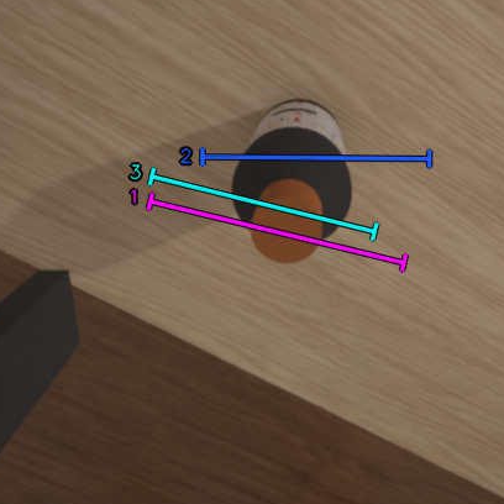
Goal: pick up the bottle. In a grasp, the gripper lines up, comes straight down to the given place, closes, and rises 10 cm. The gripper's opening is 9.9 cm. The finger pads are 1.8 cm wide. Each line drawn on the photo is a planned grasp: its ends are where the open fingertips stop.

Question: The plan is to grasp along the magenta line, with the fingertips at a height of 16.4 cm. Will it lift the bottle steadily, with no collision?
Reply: No.
